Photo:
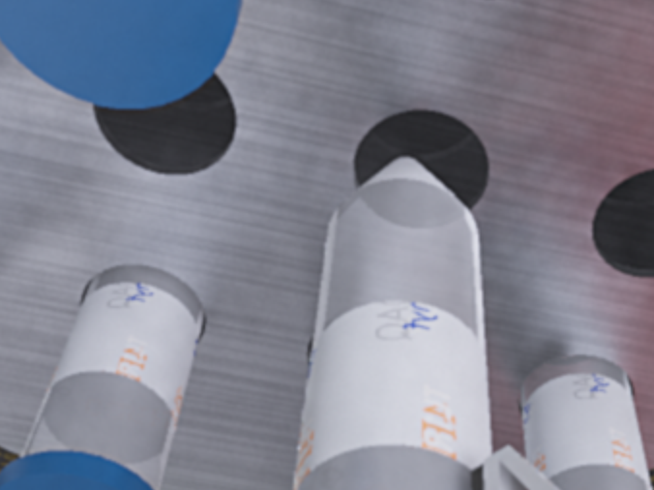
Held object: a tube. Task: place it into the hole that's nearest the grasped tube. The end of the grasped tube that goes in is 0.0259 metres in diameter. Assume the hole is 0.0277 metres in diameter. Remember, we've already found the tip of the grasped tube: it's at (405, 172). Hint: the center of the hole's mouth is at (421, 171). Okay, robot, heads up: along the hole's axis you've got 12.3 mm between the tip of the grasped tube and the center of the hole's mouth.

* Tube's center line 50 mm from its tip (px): (399, 343)
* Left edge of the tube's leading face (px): (388, 172)
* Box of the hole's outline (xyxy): [352, 109, 489, 228]
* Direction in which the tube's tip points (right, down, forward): [0.00, -0.65, 0.76]
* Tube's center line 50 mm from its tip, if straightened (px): (399, 343)
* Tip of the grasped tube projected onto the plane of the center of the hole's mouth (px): (406, 140)
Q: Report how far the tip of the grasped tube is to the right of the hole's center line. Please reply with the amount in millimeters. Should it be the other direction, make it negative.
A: -3.1
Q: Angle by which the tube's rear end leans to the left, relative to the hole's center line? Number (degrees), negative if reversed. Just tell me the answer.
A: 0
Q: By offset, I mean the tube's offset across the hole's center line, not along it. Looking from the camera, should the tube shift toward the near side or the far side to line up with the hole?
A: Far side
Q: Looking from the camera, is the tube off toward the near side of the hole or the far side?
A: Near side
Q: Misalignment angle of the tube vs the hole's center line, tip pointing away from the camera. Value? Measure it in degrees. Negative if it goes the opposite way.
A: 0
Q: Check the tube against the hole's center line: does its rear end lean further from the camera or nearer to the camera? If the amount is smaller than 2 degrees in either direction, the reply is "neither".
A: neither
